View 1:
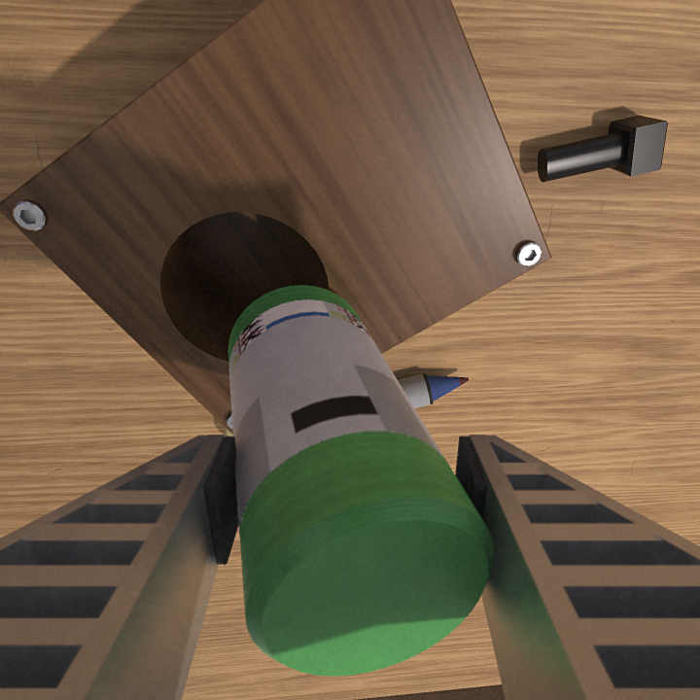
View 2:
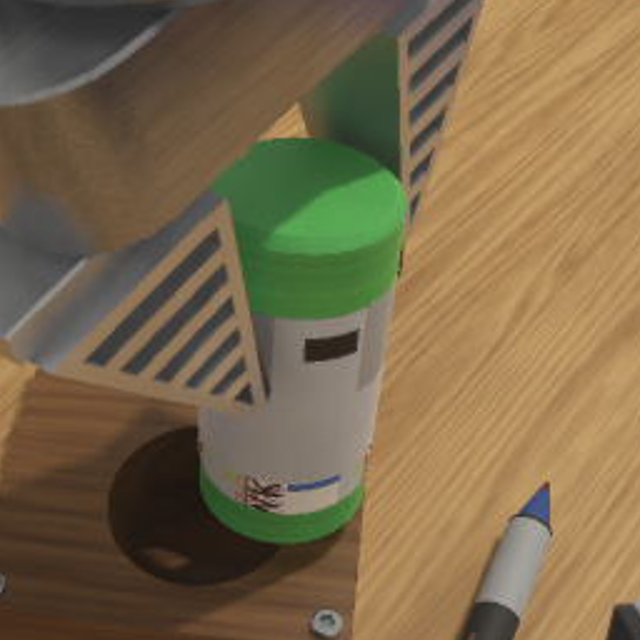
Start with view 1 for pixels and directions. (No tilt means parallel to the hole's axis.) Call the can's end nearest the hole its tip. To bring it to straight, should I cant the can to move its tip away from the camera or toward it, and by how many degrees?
Tip toward the camera, 3.7°

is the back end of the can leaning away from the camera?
no

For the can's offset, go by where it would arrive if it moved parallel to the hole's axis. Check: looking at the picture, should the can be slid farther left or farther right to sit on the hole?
Farther left

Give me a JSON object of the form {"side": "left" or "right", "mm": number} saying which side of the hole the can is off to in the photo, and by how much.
{"side": "right", "mm": 14.1}

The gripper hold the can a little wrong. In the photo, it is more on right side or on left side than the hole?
Right side

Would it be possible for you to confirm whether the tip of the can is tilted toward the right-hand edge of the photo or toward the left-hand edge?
It is tilted toward the left-hand edge.

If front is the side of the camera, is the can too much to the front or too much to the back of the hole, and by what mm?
Too much to the back, 11.5 mm.

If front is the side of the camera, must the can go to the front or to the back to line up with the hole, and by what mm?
To the front, 11.5 mm.

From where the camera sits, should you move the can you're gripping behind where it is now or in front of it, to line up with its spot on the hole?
In front
